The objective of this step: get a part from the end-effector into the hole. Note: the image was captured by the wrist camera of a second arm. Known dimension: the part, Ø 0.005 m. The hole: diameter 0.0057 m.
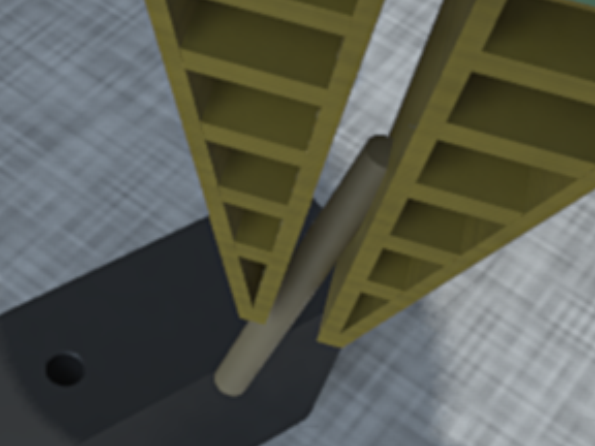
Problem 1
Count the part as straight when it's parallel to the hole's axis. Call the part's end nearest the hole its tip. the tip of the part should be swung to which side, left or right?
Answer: right
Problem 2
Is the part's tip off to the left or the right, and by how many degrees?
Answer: The left, 8.9°
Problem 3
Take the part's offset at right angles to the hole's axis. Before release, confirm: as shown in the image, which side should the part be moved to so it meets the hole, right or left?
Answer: Left
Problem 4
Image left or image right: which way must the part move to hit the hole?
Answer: Image left
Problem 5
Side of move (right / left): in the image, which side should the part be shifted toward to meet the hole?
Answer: Left
